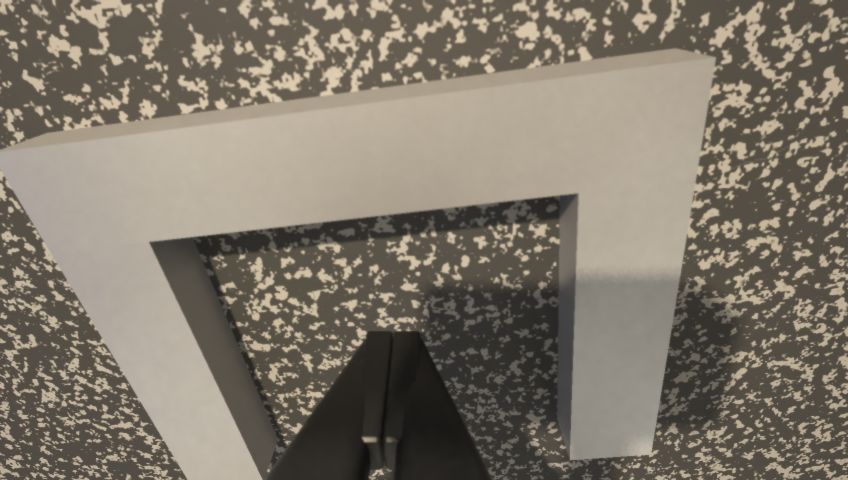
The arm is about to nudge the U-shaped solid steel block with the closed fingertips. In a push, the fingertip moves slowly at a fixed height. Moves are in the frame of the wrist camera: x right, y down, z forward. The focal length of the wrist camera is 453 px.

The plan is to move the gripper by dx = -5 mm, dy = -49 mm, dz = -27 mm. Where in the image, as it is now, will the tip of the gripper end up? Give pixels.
(358, 115)

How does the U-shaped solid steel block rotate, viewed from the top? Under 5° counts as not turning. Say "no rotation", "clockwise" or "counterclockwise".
no rotation

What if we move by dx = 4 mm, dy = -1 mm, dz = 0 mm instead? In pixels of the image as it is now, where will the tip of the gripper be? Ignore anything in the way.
(410, 339)

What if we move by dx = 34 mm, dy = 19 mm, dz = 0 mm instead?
(531, 420)

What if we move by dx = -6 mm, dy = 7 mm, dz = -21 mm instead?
(356, 404)
